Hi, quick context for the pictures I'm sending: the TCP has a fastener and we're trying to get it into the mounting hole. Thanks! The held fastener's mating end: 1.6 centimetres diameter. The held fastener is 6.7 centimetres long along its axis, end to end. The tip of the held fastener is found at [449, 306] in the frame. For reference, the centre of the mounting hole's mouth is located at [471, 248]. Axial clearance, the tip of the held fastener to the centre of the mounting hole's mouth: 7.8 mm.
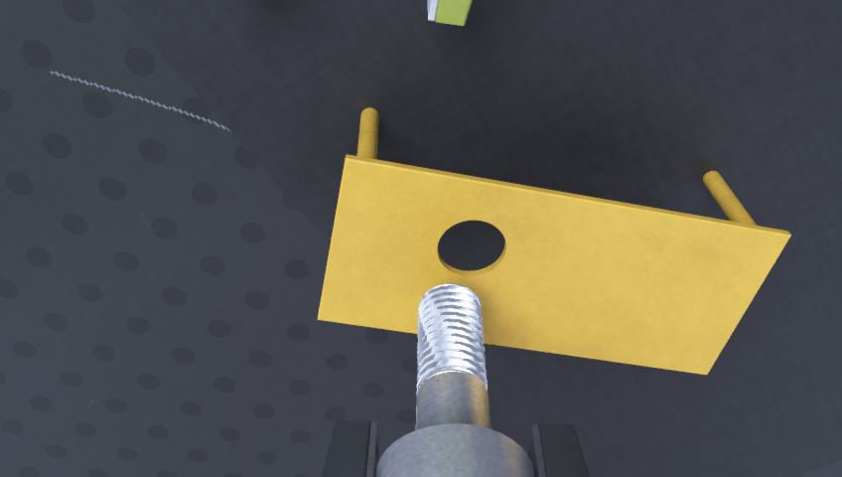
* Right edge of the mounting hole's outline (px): [506, 245]
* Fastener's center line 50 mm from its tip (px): [454, 469]
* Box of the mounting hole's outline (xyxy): [437, 220, 506, 276]
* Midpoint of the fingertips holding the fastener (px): [453, 443]
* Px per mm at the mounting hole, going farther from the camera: 3.2
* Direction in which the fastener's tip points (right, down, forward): [0.02, -0.55, 0.83]
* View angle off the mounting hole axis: 36 degrees
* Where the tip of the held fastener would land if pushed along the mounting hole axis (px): [448, 287]

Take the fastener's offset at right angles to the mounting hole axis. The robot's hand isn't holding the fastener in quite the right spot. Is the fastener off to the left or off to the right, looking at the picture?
It's off to the left.

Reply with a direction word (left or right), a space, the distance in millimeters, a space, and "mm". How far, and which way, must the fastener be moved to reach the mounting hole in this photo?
right 7.2 mm

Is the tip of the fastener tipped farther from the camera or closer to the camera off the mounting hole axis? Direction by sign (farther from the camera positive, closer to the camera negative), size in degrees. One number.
1

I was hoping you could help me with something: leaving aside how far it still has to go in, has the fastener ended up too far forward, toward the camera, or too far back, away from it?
back

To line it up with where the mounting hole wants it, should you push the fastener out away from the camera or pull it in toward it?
Pull in

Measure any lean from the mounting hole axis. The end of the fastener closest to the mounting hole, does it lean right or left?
It leans right.

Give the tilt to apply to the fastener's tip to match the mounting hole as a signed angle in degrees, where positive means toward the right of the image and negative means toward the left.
-2°
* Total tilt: 3 degrees
